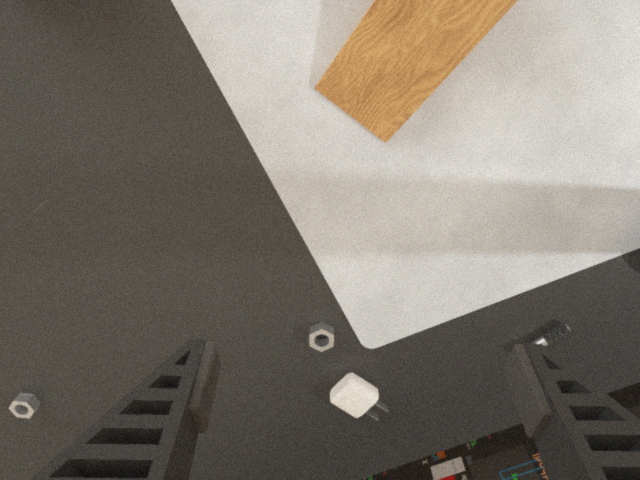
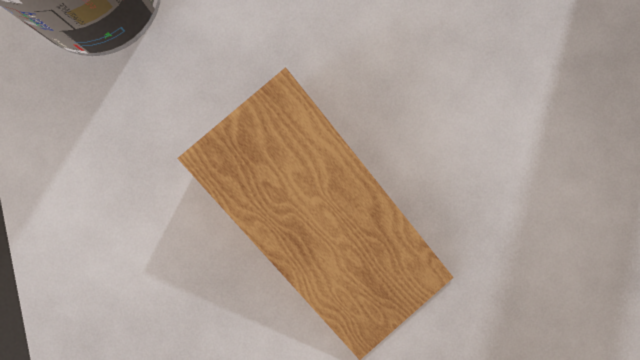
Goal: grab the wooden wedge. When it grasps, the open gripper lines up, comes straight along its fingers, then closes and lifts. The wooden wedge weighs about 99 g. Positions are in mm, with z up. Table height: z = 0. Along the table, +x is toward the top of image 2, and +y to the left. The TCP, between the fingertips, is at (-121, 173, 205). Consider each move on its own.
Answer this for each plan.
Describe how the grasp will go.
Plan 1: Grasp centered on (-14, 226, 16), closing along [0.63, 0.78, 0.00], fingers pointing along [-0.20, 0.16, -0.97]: The fingers miss it, and close on air.
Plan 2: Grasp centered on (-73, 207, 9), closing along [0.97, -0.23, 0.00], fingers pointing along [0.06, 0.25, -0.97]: It slips out of the fingers as they lift.
